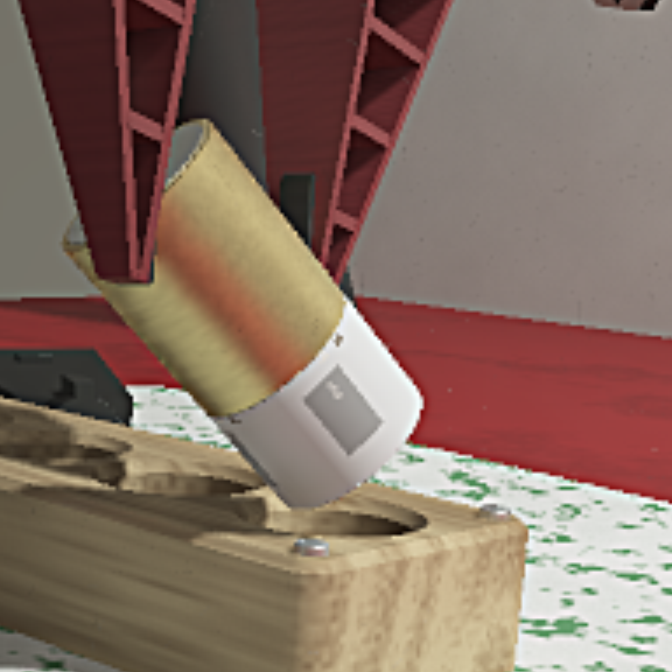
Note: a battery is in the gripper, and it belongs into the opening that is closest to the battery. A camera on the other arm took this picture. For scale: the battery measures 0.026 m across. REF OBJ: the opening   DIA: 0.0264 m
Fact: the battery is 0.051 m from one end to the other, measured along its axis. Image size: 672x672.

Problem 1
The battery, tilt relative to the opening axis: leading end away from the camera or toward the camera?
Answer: away
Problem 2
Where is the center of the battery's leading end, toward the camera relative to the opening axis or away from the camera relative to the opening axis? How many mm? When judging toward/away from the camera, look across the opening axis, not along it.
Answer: Hard to tell from this view: probably between 15.0 mm toward and 4.0 mm toward. I'd look again from closer, or from another side.
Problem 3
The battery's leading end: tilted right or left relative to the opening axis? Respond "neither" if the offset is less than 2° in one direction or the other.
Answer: right
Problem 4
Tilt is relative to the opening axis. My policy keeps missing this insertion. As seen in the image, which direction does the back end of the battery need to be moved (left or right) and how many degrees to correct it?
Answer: Right, 39 degrees
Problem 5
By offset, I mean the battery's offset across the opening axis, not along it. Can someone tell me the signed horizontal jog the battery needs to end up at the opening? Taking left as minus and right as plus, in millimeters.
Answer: -2.3 mm
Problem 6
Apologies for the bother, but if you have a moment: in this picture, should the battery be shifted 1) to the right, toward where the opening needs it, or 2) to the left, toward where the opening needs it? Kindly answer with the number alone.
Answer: 2
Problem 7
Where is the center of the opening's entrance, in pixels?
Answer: (330,515)
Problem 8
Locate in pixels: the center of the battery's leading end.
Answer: (350,447)
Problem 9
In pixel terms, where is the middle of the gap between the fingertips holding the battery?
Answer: (217,310)
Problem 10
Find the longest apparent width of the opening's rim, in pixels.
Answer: 170 px
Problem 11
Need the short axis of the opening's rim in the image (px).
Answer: 36 px
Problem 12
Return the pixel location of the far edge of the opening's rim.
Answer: (332,498)
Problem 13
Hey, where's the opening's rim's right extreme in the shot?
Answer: (415,520)
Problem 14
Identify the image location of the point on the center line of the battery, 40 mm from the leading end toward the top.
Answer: (181,241)
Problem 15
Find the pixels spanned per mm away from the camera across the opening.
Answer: 1.4
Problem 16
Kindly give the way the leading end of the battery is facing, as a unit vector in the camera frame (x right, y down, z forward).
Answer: [0.59, 0.64, 0.49]
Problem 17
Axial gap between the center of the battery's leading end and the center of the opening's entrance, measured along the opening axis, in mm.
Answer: 11.9 mm
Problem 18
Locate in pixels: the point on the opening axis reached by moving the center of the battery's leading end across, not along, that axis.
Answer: (335,438)
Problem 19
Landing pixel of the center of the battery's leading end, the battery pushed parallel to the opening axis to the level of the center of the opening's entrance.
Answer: (345,525)
